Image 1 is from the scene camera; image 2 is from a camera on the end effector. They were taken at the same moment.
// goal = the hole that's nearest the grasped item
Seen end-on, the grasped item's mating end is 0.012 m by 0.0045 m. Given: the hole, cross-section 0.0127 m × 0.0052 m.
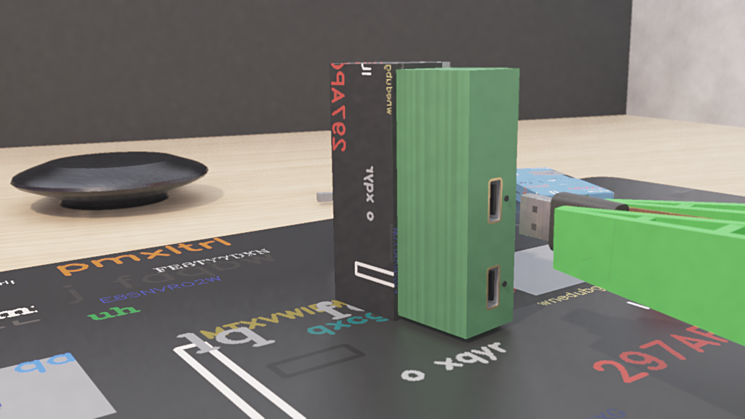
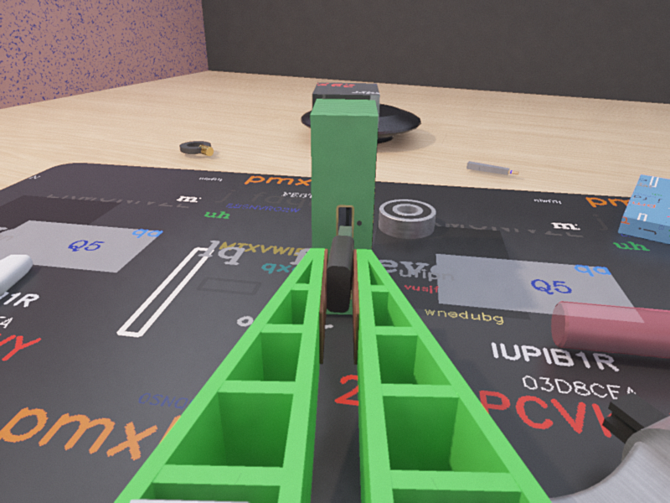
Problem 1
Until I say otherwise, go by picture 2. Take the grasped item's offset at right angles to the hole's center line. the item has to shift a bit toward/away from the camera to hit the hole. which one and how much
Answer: toward, 2.5 mm
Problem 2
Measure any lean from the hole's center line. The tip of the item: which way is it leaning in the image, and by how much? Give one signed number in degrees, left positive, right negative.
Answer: -3.1°
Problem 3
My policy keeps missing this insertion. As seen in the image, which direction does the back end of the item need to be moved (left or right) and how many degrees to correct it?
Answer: Right, 3.1 degrees
